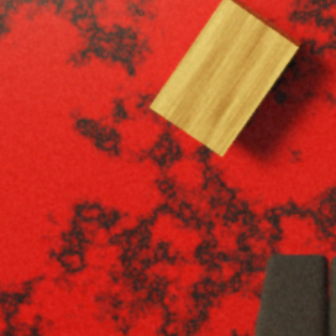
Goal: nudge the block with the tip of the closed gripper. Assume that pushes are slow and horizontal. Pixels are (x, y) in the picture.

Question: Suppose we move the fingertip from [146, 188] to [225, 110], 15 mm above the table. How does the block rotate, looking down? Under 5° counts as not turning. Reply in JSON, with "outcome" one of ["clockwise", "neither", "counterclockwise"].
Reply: {"outcome": "counterclockwise"}
